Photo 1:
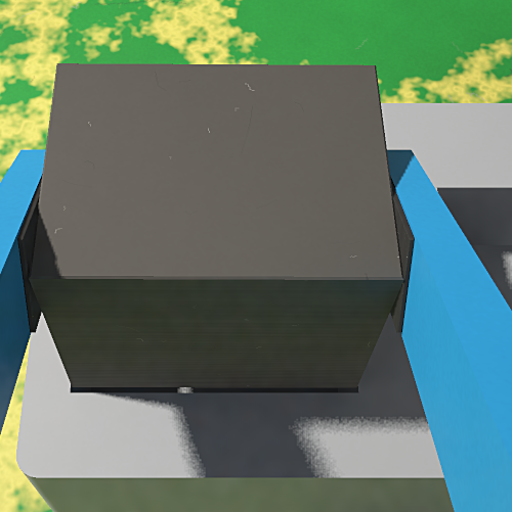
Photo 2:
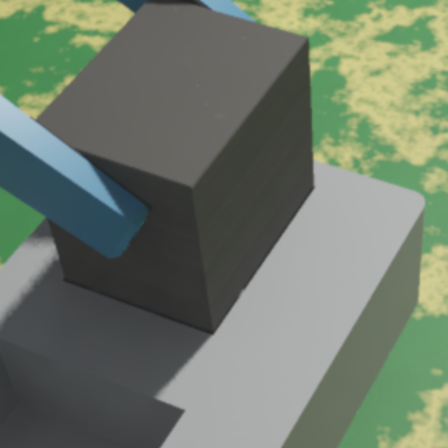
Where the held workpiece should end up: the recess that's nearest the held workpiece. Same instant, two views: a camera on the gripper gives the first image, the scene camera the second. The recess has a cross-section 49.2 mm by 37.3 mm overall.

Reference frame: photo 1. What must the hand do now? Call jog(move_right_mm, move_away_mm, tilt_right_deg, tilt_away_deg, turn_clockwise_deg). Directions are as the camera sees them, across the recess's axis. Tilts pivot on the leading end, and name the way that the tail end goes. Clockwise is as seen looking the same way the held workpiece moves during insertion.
jog(0.0, -0.2, 0, 0, 0)
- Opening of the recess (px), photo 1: (214, 293)
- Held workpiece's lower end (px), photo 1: (214, 291)
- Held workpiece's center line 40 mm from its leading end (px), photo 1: (216, 167)
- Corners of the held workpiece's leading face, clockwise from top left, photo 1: (89, 205), (340, 206), (356, 388), (72, 387)
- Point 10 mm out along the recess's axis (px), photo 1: (214, 268)
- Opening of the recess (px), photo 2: (193, 231)
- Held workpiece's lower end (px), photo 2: (193, 230)
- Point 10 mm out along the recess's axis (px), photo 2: (188, 199)
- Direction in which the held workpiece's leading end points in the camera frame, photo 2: [0.01, 0.62, 0.79]
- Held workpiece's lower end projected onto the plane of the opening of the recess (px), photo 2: (194, 232)
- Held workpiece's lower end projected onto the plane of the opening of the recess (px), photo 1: (214, 292)
